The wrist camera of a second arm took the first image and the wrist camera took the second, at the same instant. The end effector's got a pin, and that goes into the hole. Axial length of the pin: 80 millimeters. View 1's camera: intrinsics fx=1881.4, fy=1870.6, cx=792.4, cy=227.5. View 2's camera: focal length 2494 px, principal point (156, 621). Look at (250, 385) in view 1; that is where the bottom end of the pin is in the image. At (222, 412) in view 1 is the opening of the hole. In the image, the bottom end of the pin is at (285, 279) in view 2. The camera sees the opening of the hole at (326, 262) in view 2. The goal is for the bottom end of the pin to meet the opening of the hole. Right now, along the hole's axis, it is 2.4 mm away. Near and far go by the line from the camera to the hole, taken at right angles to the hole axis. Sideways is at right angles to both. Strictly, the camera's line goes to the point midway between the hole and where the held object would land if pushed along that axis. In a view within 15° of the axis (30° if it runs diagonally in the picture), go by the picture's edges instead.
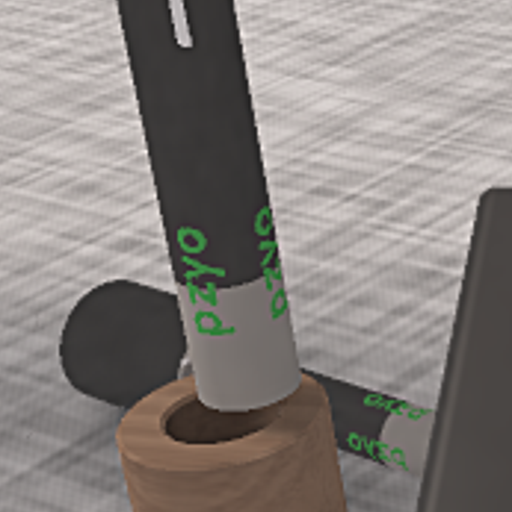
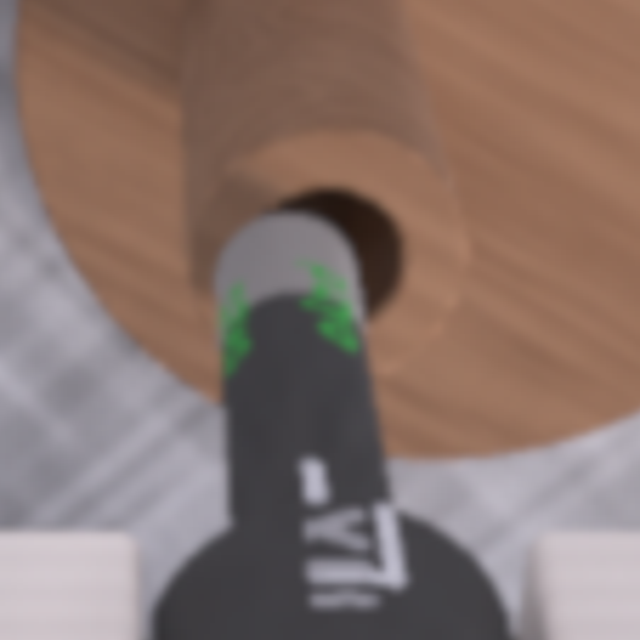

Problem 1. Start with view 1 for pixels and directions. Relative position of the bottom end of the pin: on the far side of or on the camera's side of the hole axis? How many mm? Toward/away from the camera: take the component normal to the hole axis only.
0.1 mm to the far side
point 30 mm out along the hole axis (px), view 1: (166, 133)
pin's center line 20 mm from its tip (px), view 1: (214, 202)
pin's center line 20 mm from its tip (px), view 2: (299, 404)
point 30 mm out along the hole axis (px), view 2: (354, 459)
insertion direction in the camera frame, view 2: [0.00, -0.53, 0.85]
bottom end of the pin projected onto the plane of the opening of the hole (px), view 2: (284, 265)
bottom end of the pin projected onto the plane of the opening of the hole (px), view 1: (254, 405)
